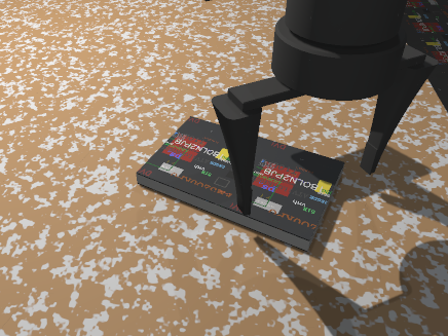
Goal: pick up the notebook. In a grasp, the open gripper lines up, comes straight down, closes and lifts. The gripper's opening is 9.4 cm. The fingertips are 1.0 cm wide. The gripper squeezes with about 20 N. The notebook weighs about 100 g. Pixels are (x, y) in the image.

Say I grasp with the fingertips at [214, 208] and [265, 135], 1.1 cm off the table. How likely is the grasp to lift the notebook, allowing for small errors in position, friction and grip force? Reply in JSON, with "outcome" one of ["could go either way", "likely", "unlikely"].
{"outcome": "could go either way"}
